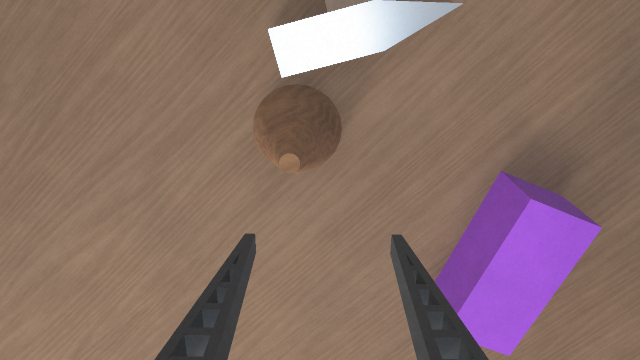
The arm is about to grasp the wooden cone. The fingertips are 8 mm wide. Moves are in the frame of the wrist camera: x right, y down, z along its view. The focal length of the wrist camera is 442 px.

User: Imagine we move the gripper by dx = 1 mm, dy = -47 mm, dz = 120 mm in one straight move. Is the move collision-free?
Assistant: No
